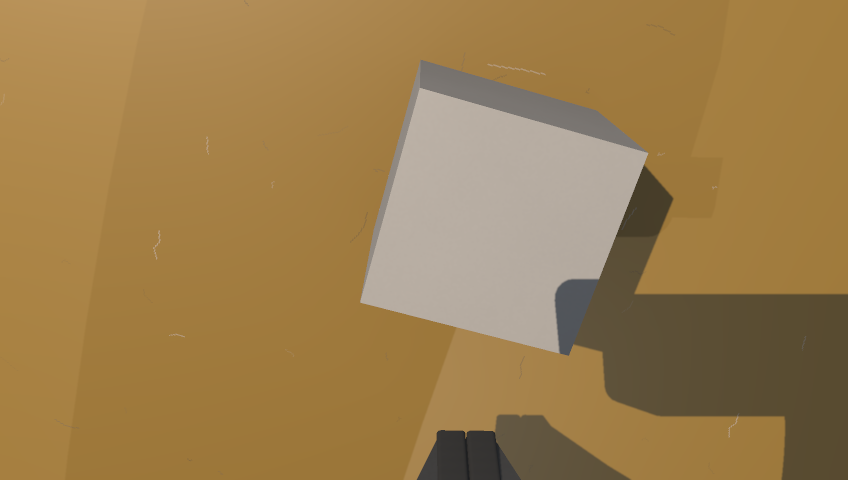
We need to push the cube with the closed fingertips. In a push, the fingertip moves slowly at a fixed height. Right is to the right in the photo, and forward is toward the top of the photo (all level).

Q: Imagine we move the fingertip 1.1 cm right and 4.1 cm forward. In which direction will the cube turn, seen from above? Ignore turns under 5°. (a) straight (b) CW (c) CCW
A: c
